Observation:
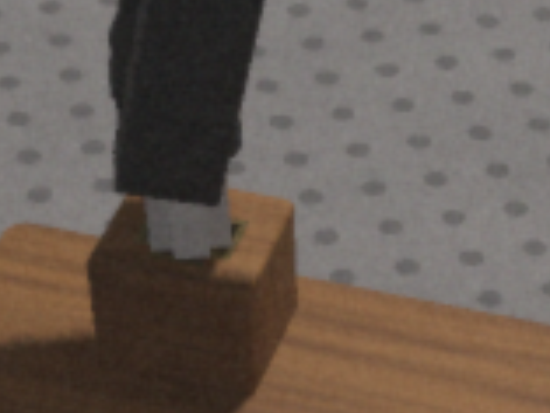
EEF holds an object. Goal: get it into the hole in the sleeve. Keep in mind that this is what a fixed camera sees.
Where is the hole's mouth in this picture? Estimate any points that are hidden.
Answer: (191, 232)
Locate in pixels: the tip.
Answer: (190, 236)
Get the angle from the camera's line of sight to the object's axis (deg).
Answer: 54
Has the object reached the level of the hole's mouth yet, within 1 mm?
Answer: Yes
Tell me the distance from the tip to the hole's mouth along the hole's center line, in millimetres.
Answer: 0
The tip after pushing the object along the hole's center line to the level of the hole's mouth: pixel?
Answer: (190, 238)
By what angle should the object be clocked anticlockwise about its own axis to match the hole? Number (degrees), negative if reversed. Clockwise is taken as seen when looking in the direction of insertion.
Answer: -22
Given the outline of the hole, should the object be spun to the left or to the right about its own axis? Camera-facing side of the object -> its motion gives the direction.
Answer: Left
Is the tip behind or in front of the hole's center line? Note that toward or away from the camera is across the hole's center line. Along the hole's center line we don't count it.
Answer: In front
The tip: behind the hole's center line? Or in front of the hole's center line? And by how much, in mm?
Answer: 1 mm in front
